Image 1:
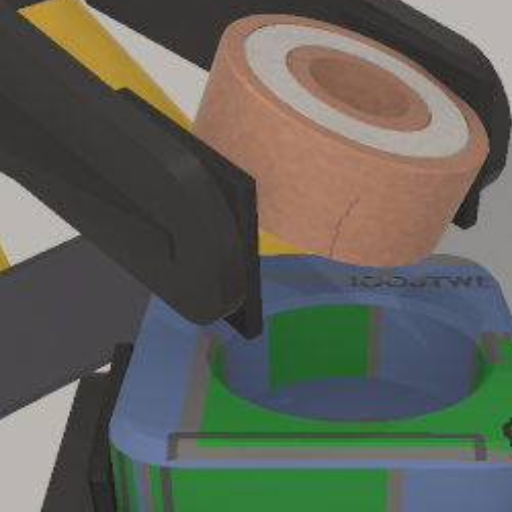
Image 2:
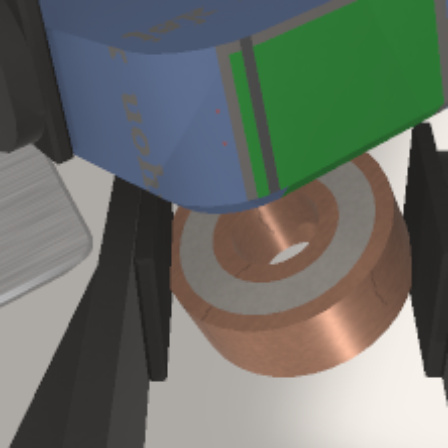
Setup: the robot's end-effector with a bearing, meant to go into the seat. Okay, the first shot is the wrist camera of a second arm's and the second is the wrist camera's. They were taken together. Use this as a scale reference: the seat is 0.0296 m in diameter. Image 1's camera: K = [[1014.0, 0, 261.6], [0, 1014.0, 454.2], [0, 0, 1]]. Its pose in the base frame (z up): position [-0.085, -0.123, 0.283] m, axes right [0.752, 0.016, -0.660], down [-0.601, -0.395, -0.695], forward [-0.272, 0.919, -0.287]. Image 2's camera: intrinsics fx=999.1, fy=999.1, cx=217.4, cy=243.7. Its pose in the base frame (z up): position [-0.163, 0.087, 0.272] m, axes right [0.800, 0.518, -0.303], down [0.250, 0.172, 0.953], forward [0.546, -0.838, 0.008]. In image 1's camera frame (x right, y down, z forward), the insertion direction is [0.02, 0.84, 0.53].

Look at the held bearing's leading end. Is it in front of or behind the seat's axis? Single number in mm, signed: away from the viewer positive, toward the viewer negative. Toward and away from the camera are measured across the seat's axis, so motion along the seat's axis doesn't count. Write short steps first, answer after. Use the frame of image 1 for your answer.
Image 1: leading end at (318, 182), seat at (350, 349)
Image 2: leading end at (274, 226), seat at (236, 77)
Let g be the gap along the axis, d the offset away from image 1's camera, and s the offset to the right in image 1
s ≈ -3.8 mm
In image 1 it looks 17.9 mm out along the axis: 0.9 g + 0.45 d + 0.01 s = 17.9
In image 2 it looks 0.9 mm across the axis (right is positive): 0.57 d + 0.82 s = 0.9
Solving: g = 16.4 mm, d = 7.0 mm
So: 7.0
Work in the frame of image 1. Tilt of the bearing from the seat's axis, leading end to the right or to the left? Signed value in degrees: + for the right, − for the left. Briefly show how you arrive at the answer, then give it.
Leading end at (318, 182)
10 mm back along its center line: (355, 97)
If it were straight, that would be at (318, 85)
The difference has a component of 36.3 px to the right
At about 9.83 px/mm, that's 36.3 / 9.83 = 3.7 mm
Its tail end leans asin(3.7 / 10) = 22° that way, so its leading end points to the left
So: -22
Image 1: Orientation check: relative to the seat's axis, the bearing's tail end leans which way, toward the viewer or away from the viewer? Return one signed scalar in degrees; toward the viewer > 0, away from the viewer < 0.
10
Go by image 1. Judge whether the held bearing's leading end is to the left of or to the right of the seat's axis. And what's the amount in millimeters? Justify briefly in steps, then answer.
Leading end at (318, 182), seat at (350, 349)
Gap along the axis ≈ 16.5 mm
Pushed straight in, it lands at (317, 322)
Its miss has a component of 33.7 px to the left
Scale that way ≈ 8.83 px/mm
Offset = 33.7 / 8.83 = 3.8 mm
So: 3.8 mm left
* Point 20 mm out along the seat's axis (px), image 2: (265, 221)
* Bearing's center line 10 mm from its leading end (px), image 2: (299, 272)
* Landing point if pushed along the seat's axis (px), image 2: (249, 99)
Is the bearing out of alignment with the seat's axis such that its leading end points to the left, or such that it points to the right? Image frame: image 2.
Left
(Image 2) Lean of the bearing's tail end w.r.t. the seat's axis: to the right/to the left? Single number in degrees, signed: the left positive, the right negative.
-12
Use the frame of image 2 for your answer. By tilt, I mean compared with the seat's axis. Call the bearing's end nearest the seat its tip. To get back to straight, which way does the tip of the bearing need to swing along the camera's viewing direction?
Away from the camera
